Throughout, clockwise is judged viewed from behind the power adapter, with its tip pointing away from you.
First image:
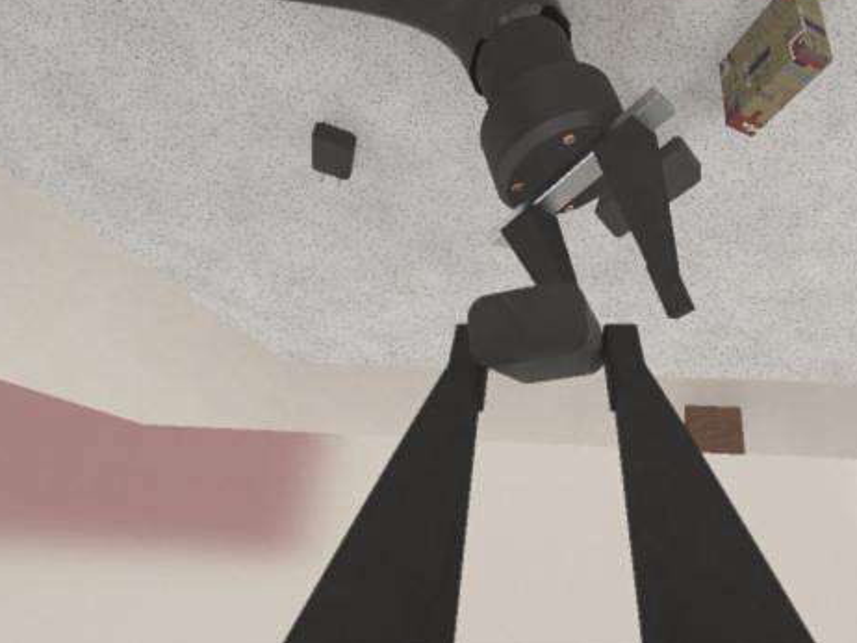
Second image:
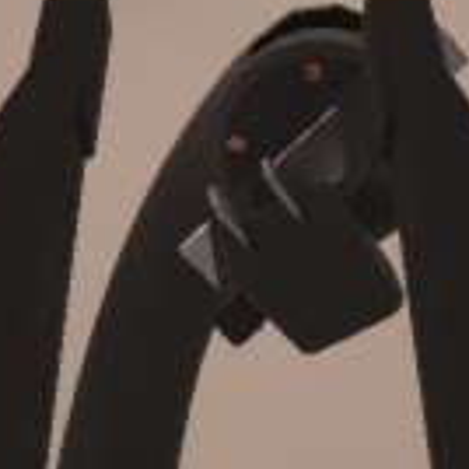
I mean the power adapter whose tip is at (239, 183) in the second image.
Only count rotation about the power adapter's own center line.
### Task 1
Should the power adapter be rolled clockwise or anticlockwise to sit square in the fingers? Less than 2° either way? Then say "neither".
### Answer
Clockwise
